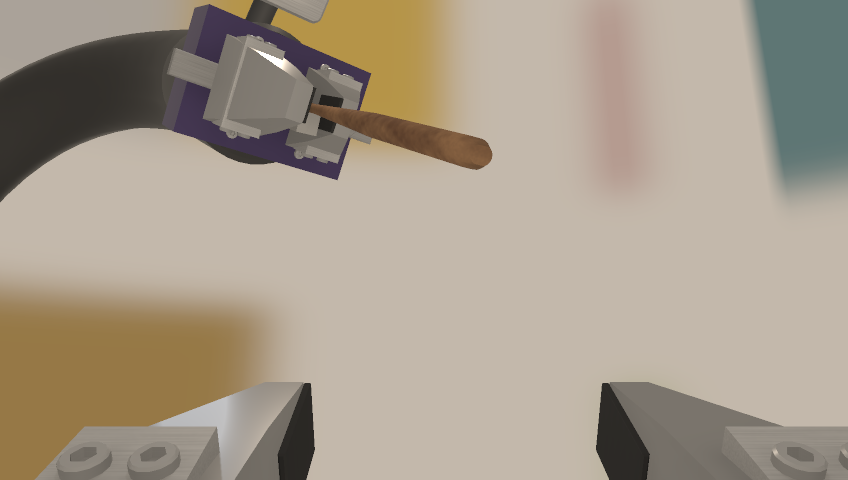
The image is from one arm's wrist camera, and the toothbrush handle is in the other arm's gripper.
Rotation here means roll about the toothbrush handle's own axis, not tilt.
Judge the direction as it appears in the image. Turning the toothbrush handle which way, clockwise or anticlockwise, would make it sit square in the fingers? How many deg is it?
5° clockwise

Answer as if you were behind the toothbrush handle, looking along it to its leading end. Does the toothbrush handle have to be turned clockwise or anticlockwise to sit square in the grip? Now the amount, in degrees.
5° anticlockwise
